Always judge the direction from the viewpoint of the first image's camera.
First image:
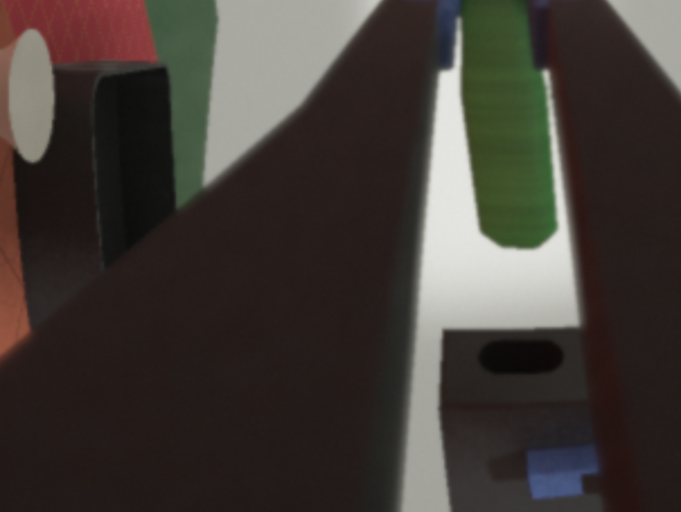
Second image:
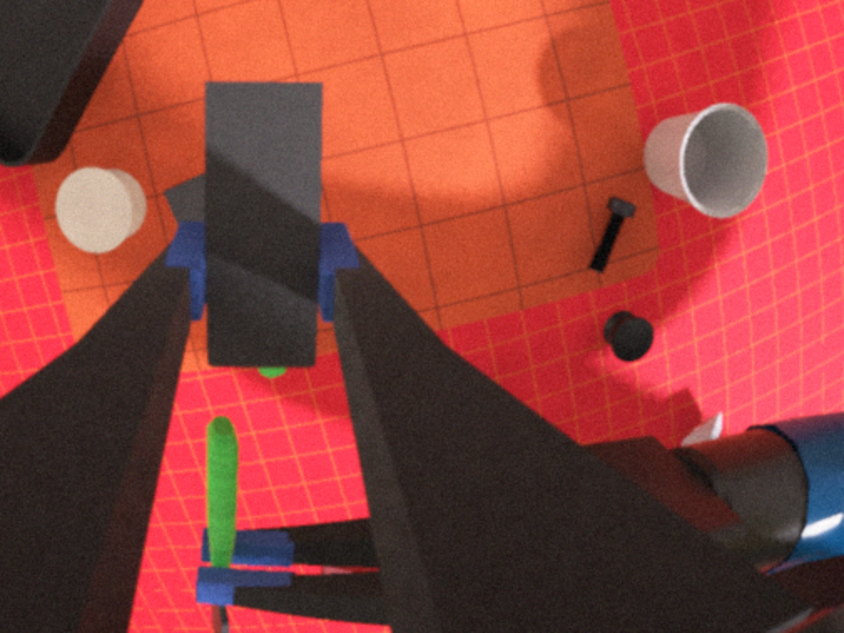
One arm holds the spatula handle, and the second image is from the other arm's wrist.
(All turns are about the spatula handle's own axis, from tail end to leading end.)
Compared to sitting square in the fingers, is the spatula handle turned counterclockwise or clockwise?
Clockwise
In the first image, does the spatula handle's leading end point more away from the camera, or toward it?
Away
